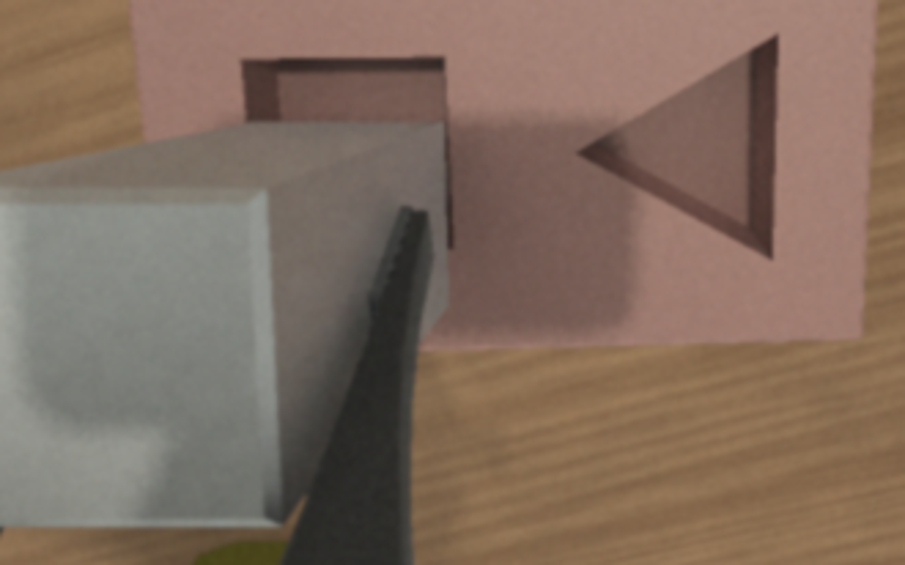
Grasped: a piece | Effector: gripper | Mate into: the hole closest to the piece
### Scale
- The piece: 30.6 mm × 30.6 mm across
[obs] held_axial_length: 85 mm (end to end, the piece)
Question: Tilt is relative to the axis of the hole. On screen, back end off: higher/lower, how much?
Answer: Higher, 6°
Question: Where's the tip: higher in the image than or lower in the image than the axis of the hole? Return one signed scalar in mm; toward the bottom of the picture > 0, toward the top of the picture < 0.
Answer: 8.3
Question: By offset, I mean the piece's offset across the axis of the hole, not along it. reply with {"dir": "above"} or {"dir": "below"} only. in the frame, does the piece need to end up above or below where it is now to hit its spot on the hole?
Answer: {"dir": "above"}
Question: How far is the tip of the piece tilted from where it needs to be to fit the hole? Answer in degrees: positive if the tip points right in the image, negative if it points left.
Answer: +4°
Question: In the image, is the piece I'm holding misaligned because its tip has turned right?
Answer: Yes
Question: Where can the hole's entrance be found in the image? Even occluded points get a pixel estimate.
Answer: (350, 156)
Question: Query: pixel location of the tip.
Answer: (355, 213)
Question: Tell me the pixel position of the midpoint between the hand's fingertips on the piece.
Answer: (291, 229)
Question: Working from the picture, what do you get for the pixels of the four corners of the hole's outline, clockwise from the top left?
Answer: (240, 58), (445, 56), (454, 249), (257, 253)
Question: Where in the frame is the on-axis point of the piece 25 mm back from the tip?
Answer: (308, 240)
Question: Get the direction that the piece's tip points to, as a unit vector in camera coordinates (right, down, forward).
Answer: [0.00, -0.14, 0.99]
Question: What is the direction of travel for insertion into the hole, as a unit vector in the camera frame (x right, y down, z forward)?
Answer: [-0.06, -0.23, 0.97]
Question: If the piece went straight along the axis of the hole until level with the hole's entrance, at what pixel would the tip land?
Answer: (362, 204)
